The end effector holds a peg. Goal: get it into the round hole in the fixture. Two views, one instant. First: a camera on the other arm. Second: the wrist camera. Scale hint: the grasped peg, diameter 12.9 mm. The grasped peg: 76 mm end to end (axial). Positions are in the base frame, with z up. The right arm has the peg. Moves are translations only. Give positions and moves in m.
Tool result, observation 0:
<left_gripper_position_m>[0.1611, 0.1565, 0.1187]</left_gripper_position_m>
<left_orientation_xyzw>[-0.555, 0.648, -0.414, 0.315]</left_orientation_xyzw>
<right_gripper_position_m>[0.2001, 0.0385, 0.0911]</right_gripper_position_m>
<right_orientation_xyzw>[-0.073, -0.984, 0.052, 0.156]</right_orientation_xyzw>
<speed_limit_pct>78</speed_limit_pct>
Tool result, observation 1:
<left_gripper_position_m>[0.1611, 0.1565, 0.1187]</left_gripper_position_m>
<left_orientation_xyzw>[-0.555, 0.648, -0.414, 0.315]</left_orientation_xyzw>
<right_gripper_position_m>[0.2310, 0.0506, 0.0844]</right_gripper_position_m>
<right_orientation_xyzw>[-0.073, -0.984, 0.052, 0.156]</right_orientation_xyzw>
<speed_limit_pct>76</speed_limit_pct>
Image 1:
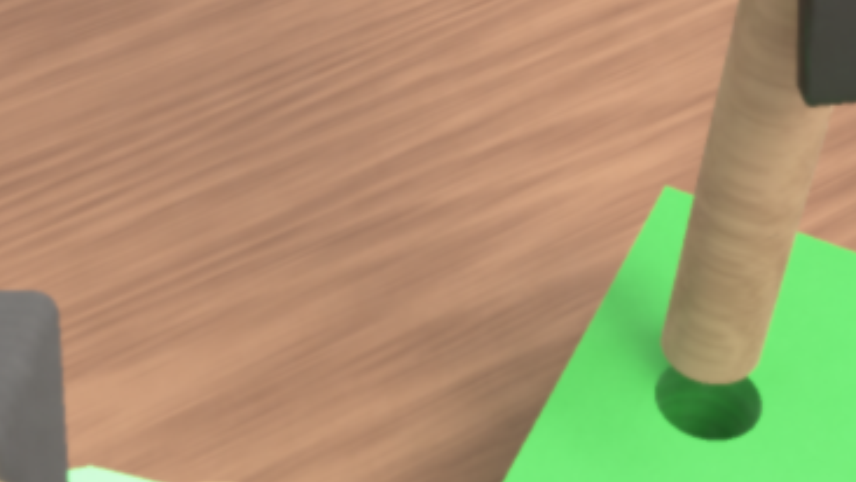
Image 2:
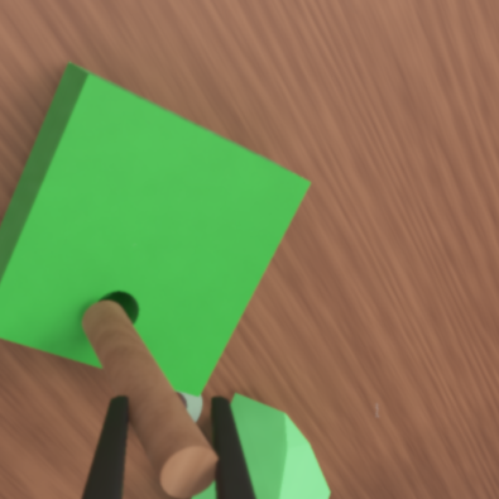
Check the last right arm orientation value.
[-0.073, -0.984, 0.052, 0.156]
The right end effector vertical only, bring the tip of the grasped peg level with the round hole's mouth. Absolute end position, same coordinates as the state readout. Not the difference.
[0.2310, 0.0506, 0.0795]
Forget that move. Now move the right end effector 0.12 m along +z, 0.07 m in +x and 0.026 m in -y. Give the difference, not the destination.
[0.0700, -0.0260, 0.1200]
